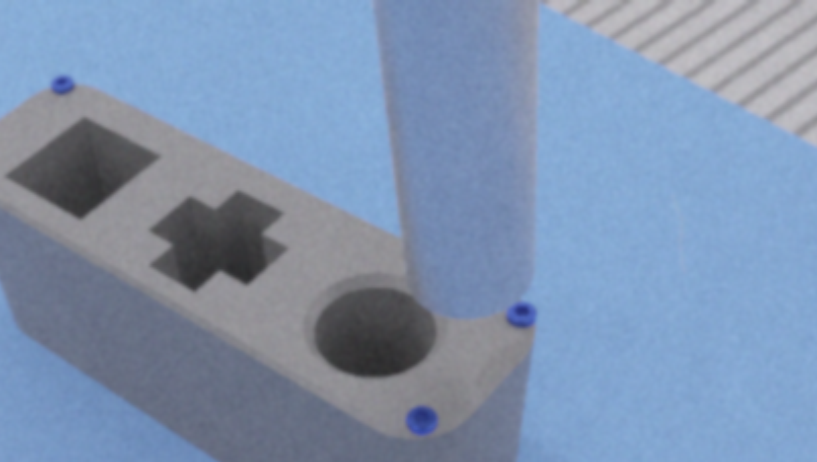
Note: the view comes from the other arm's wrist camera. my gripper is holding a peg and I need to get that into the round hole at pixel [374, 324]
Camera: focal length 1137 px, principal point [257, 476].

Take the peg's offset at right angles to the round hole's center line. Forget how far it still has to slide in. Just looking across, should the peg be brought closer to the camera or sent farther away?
farther away
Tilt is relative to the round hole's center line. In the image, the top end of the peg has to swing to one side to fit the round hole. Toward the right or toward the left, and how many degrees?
Toward the right, 5°
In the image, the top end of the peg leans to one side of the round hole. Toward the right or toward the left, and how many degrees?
Toward the left, 5°
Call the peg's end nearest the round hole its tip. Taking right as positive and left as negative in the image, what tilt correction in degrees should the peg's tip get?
-5°
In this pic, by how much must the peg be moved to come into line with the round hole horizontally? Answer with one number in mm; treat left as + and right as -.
+17.0 mm
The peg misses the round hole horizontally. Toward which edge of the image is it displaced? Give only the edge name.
right
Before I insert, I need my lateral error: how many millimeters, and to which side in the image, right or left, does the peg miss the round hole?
17.0 mm, right
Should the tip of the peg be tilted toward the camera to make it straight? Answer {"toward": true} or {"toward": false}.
{"toward": true}
